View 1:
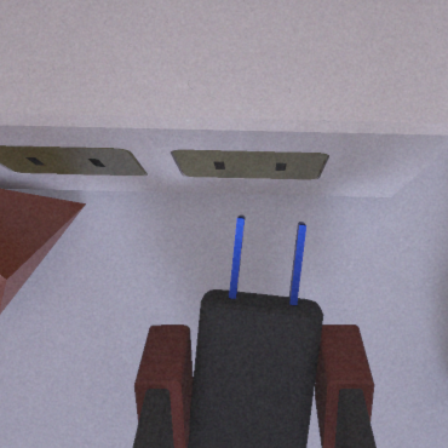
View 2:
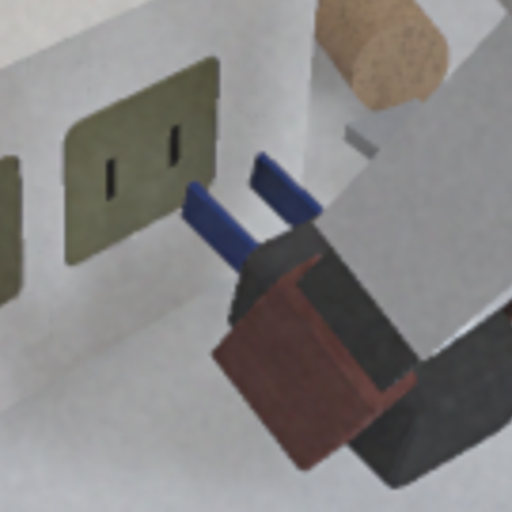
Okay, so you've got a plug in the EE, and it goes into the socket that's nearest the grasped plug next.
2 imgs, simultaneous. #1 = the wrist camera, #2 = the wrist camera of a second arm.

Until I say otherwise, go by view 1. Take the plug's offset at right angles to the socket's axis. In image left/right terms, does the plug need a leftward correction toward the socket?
Yes
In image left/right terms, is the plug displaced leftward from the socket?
No
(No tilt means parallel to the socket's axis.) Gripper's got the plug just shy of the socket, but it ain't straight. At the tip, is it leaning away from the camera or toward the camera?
Toward
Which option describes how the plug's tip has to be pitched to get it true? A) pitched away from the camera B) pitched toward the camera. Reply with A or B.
A
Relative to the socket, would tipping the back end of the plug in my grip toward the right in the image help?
Yes
